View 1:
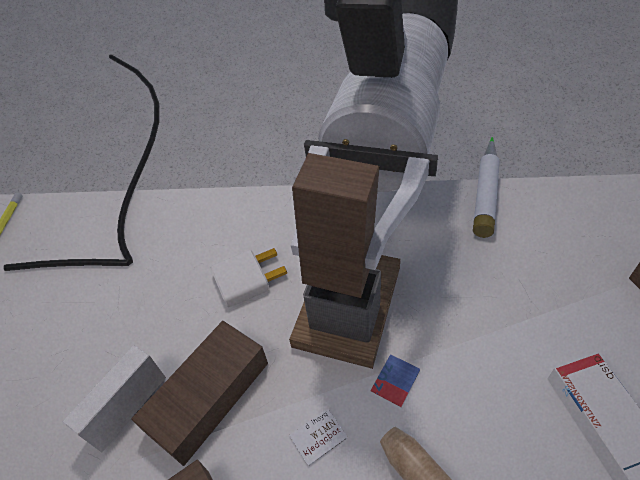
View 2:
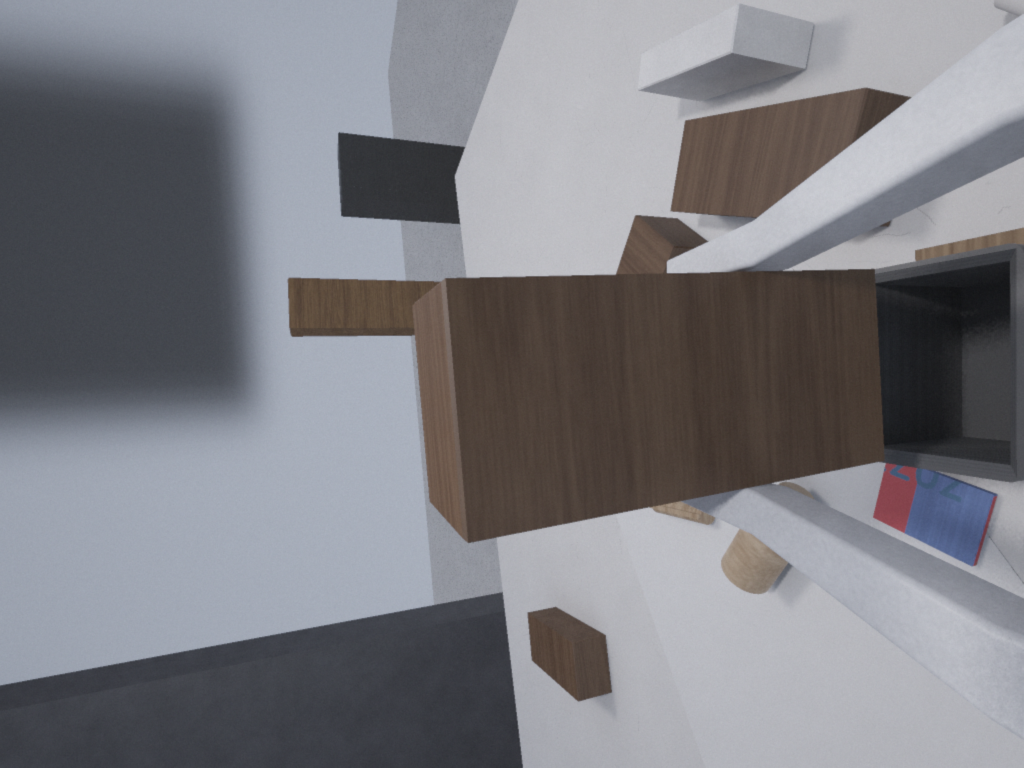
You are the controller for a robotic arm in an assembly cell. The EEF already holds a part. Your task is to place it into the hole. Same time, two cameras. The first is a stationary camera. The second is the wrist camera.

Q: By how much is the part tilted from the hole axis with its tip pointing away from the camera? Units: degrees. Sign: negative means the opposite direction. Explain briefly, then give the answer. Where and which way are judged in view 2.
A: Tip at (822, 366)
50 mm back along its center line: (634, 386)
If it were straight, that would be at (634, 374)
The difference has a component of 0.5 px farther from the camera
At about 2.85 px/mm, that's 0.5 / 2.85 = 0.2 mm
Its rear end leans asin(0.2 / 50) = 0° that way
Answer: 0
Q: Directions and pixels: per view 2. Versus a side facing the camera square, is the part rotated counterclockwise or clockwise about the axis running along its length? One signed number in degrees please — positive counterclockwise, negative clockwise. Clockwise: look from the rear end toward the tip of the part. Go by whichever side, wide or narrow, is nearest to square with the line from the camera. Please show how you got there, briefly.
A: Across its tip, its midline runs from (818, 282) to (827, 449)
Square to the camera, that would run from (812, 284) to (832, 450)
So it's rolled about 4° clockwise
Answer: -4
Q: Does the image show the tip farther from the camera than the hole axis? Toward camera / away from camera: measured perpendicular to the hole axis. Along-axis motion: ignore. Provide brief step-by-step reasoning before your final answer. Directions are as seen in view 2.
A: View 2: tip at (822, 366), hole at (926, 365)
View 1: tip at (337, 274), hole at (342, 283)
Let g be the gap along the axis, d the offset away from view 2's camera, and s the offset downward in view 2
s ≈ -0.6 mm
In view 2 it looks 18.6 mm out along the axis: 0.53 g + 0.85 d = 18.6
In view 1 it looks 6.0 mm out along the axis: 0.56 g - 0.78 d - 0.26 s = 6.0
Solving: g = 21.9 mm, d = 8.2 mm
Answer: Yes
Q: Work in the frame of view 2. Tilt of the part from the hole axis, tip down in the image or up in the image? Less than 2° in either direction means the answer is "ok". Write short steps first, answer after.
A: Tip at (822, 366)
50 mm back along its center line: (634, 386)
If it were straight, that would be at (634, 374)
The difference has a component of 12.4 px down in the image
At about 5.11 px/mm, that's 12.4 / 5.11 = 2.4 mm
Its rear end leans asin(2.4 / 50) = 3° that way, so its tip points up in the image
Answer: Up
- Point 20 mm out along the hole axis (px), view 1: (341, 266)
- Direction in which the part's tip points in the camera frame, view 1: [0.03, 0.62, 0.78]
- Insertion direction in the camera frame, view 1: [0.08, 0.63, 0.77]
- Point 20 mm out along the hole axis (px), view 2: (863, 367)
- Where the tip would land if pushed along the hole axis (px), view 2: (889, 364)
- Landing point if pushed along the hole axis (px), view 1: (338, 292)
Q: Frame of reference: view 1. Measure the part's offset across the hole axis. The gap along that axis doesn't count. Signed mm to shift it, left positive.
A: -3.2 mm
